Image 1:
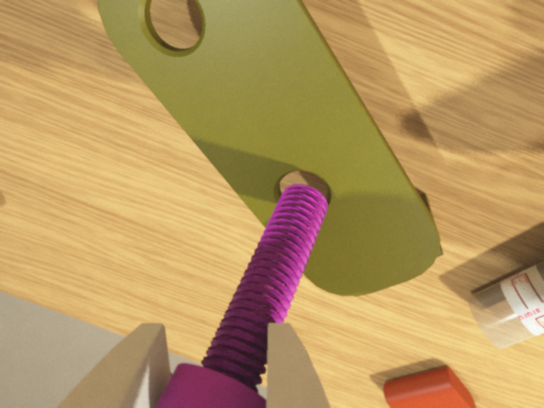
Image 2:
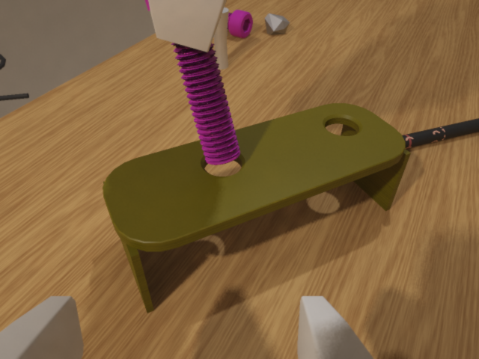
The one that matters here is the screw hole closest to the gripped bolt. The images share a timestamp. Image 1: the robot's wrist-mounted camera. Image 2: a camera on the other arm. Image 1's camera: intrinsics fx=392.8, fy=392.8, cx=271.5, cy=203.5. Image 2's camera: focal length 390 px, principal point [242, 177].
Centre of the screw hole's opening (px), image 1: [302, 194]
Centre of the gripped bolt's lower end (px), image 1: [305, 199]
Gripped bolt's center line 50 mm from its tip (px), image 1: [245, 338]
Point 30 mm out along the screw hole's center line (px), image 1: [290, 251]
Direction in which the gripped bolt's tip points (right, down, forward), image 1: [0.36, -0.72, 0.60]
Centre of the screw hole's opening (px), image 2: [222, 161]
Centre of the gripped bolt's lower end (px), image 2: [223, 157]
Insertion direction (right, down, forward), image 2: [-0.01, 0.75, 0.66]
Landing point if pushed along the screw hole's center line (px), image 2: [223, 164]
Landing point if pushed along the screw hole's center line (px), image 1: [306, 193]

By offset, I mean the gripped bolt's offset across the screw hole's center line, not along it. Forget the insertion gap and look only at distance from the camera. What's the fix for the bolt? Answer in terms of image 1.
Move it away from the camera.

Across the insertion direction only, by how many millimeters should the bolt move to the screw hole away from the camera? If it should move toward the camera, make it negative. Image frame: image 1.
+0.7 mm

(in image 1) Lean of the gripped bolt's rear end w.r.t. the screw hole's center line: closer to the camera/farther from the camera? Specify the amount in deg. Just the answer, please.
Farther, 16°

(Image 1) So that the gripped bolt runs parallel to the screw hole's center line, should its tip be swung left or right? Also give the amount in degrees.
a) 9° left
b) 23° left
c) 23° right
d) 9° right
a

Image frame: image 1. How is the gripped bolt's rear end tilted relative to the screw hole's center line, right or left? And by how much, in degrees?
Left, 9°

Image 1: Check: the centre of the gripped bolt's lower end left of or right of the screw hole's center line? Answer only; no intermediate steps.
Right

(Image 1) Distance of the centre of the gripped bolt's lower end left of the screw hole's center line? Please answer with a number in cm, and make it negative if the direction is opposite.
-0.14
